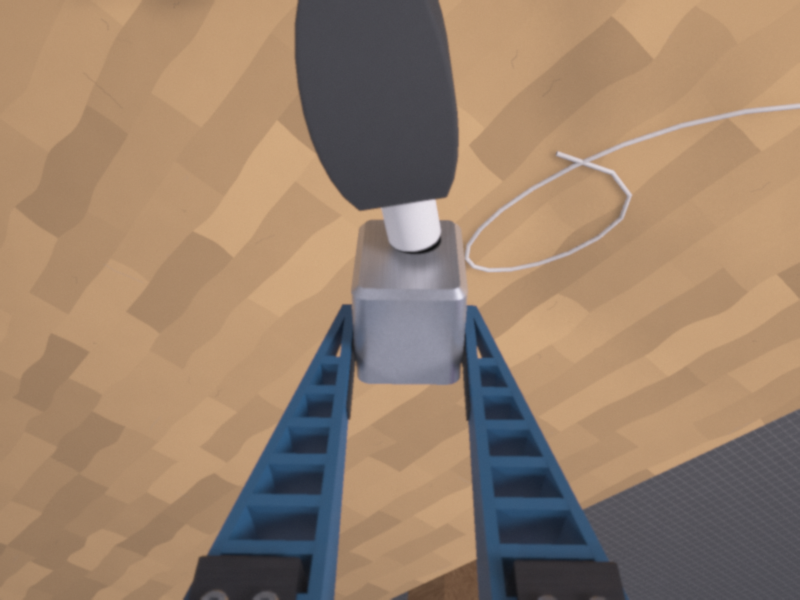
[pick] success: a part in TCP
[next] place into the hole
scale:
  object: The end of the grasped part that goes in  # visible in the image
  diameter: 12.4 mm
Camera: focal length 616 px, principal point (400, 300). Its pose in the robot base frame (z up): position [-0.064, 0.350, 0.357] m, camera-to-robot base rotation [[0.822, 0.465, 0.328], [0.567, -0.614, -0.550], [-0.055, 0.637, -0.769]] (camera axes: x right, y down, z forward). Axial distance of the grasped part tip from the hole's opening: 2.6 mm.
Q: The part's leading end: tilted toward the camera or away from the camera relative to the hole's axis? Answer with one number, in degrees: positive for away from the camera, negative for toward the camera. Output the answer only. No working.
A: 0.8

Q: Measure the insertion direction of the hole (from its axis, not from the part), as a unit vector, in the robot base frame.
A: [0.57, -0.82, 0.01]

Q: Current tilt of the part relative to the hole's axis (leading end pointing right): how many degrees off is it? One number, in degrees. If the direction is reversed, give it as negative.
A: 10.5

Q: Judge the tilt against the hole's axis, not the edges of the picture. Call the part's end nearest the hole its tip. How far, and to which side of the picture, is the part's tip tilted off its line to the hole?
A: 10.5° to the right

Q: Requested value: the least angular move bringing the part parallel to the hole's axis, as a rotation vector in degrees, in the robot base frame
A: [-1, -1, -10]

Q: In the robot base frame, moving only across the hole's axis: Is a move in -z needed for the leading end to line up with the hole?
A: yes

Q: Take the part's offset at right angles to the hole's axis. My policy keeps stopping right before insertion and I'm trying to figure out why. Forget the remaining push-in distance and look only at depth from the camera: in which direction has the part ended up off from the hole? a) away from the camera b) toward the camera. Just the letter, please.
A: b

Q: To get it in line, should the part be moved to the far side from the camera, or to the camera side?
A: To the far side from the camera, 2.6 mm.

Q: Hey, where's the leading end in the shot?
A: (414, 236)

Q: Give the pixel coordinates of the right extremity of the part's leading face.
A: (439, 232)

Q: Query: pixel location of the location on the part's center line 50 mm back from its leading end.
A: (369, 14)

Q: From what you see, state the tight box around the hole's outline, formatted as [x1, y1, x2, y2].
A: [389, 225, 441, 254]

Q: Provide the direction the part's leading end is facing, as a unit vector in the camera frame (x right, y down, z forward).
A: [0.19, 0.76, 0.62]

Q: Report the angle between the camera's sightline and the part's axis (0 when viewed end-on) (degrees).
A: 56.9 deg

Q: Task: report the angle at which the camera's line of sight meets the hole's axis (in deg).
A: 56.7 deg

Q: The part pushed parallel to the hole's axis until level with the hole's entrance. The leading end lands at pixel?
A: (414, 245)

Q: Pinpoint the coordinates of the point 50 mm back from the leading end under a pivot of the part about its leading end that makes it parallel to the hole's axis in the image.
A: (418, 9)
